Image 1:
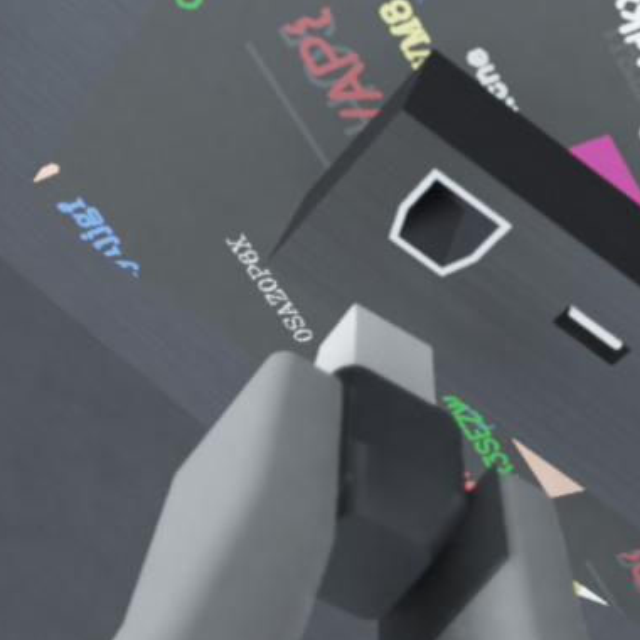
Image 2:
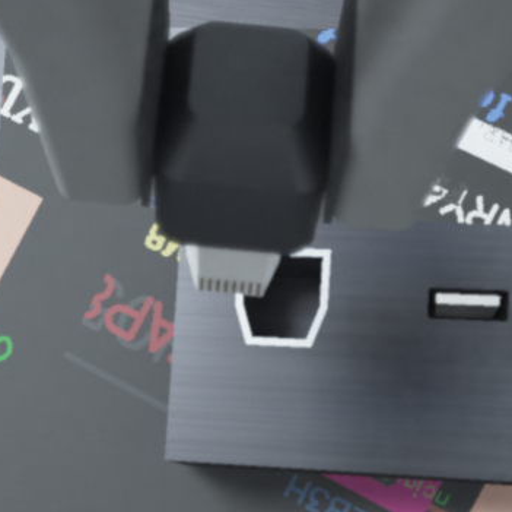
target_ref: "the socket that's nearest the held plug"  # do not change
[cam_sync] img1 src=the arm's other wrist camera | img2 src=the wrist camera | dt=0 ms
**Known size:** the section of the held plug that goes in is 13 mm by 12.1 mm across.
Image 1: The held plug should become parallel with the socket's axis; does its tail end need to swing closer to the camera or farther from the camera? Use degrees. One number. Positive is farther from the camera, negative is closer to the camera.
12
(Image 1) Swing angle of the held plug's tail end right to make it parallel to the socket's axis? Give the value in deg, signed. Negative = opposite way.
-13
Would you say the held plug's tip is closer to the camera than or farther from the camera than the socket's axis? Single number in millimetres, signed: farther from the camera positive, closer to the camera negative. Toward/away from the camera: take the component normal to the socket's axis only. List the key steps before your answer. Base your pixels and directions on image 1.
Image 1: tip at (365, 359), socket at (444, 227)
Image 2: tip at (233, 249), socket at (281, 296)
Let g be the gap along the axis, d the offset away from image 1's camera, and s the offset to the right in image 1
s ≈ -3.3 mm
In image 1 it looks 19.7 mm out along the axis: 0.63 g + 0.78 d + 0.01 s = 19.7
In image 2 it looks 8.3 mm out along the axis: 0.22 g - 0.96 d - 0.17 s = 8.3
Solving: g = 32.2 mm, d = -0.7 mm
Answer: -0.7
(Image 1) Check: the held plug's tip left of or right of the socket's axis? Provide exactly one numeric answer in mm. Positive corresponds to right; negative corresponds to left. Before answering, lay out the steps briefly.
Tip at (365, 359), socket at (444, 227)
Gap along the axis ≈ 32.3 mm
Pushed straight in, it lands at (425, 216)
Its miss has a component of 21.6 px left
Scale that way ≈ 6.49 px/mm
Offset = 21.6 / 6.49 = 3.3 mm
Answer: -3.3
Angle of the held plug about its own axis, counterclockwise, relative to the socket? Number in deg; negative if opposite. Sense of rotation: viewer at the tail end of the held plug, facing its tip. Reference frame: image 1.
0
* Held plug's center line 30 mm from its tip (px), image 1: (362, 524)
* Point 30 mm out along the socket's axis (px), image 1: (391, 360)
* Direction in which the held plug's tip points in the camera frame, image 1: [-0.09, -0.36, 0.93]
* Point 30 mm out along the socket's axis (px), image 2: (260, 251)
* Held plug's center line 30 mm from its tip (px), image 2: (245, 111)
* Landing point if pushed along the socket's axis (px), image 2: (260, 298)
